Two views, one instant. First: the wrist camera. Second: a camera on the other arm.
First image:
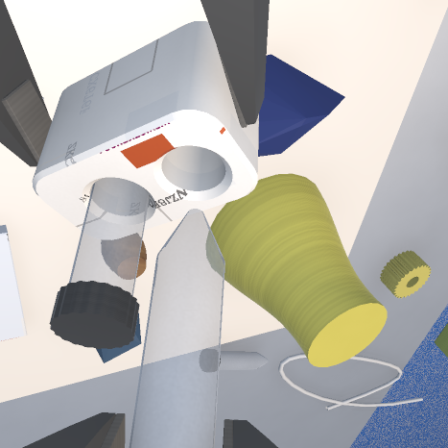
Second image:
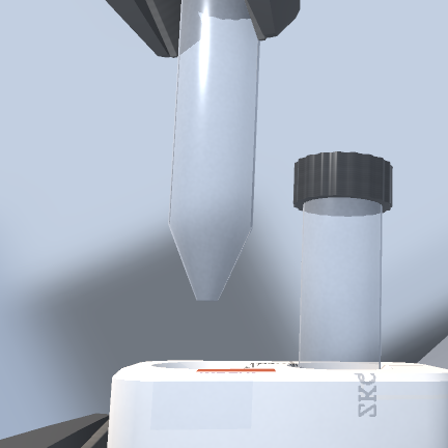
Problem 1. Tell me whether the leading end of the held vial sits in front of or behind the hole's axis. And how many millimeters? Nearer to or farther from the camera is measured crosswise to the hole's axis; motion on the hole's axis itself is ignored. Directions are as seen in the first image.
0 mm
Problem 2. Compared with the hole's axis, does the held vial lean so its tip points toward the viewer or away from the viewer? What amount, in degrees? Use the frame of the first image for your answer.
0°
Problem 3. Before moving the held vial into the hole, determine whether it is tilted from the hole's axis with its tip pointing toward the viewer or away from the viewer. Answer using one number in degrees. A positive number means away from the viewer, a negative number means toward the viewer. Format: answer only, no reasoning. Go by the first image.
0
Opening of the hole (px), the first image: (193, 175)
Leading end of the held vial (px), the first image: (195, 213)
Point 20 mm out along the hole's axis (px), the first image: (185, 240)
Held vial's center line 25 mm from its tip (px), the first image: (186, 305)
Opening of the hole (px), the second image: (209, 365)
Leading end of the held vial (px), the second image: (207, 300)
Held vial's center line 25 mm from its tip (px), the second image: (213, 169)
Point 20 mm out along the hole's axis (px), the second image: (214, 255)
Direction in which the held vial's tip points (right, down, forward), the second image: [-0.02, 0.99, -0.13]
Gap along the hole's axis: 12 mm
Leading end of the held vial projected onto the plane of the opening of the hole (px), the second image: (204, 364)
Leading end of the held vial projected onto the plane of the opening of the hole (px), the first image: (199, 177)
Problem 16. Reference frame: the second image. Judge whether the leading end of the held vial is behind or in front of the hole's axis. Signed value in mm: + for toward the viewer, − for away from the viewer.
-1
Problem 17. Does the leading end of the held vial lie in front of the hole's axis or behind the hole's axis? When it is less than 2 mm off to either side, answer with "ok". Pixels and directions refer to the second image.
ok
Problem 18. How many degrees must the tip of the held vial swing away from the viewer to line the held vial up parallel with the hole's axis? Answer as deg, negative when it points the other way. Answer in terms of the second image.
0
